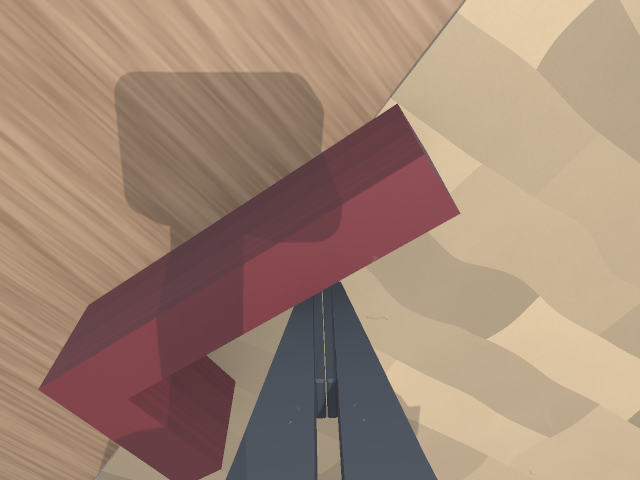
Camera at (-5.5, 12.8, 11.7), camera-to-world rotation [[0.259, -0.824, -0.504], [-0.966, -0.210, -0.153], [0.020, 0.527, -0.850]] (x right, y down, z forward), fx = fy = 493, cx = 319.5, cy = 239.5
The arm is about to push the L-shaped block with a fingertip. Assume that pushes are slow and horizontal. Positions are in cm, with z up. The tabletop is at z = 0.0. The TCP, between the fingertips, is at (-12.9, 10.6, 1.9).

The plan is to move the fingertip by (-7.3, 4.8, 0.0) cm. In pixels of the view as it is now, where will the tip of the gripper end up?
(111, 445)

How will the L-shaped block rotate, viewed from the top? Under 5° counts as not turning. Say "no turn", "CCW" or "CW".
CW
